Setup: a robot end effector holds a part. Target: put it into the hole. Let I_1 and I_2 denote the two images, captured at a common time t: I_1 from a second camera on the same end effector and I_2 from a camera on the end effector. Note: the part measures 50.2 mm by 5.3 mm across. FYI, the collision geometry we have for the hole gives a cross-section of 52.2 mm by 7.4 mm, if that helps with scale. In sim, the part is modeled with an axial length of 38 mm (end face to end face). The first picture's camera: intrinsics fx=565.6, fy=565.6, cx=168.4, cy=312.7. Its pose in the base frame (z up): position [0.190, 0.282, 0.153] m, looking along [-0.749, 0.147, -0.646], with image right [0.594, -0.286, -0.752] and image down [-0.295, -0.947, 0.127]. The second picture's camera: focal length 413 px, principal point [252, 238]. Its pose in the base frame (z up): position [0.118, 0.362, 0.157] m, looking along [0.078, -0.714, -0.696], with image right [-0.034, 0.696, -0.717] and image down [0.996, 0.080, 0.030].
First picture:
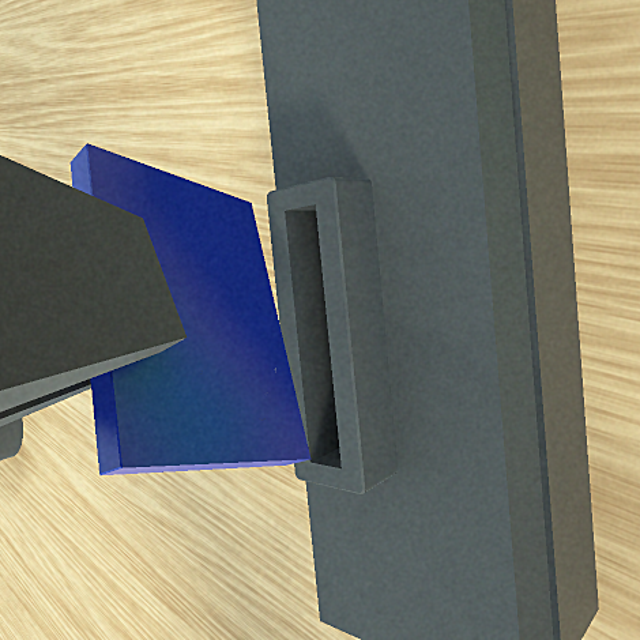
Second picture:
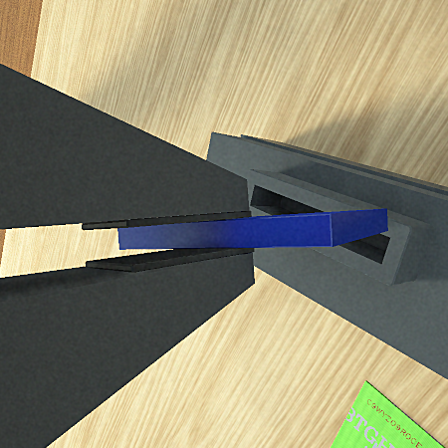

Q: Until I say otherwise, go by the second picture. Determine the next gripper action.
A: Swing the part's back end 3° up in the image and 15° farther from the camera, pivoting on its leading end. Roll it 21° clockwise, as seen from its back end. Move the part 1.3 mm up in the image and 4.4 mm farther from the camera. Then slide it straight in.
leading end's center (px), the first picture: [268, 324]
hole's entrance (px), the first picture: [312, 338]
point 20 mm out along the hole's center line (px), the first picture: [246, 355]
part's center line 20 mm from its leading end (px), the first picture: [186, 310]
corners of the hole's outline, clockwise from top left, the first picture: [284, 210], [315, 204], [341, 468], [310, 462]
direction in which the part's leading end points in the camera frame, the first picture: [0.78, 0.13, 0.61]
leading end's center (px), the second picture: [292, 224]
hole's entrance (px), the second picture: [309, 219]
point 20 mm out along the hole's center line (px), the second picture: [263, 219]
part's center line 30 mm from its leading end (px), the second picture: [230, 231]
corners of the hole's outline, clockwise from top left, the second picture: [254, 184], [390, 237], [381, 264], [249, 205]
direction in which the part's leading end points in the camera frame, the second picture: [0.52, -0.09, 0.85]
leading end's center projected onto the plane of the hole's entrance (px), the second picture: [321, 223]
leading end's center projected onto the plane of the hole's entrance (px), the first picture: [310, 315]
